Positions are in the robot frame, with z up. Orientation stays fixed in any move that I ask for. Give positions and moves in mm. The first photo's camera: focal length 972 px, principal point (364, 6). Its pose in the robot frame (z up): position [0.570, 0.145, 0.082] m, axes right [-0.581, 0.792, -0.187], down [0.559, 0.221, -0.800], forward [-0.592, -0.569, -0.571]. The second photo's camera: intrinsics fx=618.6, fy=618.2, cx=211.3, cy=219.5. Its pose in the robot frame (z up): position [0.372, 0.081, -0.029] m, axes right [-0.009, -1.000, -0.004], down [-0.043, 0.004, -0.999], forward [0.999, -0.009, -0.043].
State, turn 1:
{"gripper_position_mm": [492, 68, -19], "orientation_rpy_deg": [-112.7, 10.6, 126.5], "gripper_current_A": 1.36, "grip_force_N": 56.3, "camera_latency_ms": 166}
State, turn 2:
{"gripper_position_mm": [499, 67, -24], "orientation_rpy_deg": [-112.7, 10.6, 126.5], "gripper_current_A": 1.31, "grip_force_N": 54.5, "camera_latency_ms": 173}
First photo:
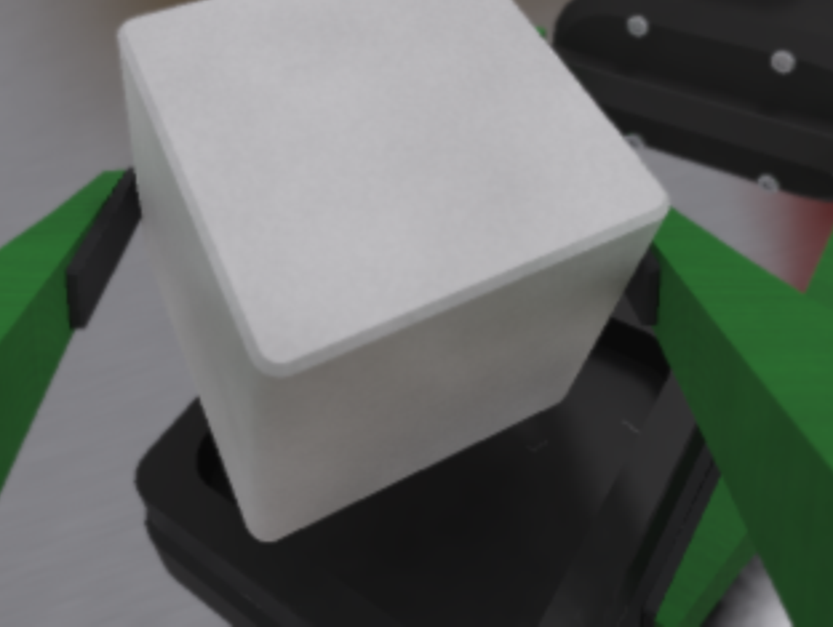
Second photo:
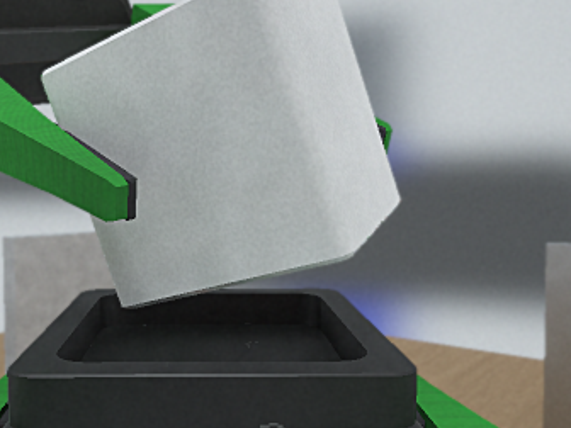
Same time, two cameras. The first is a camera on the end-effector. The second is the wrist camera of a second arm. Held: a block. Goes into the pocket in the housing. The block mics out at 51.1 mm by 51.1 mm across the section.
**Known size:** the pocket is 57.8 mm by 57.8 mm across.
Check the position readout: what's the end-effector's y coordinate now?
67 mm

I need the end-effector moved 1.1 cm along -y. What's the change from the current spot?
[0, -11, 0]
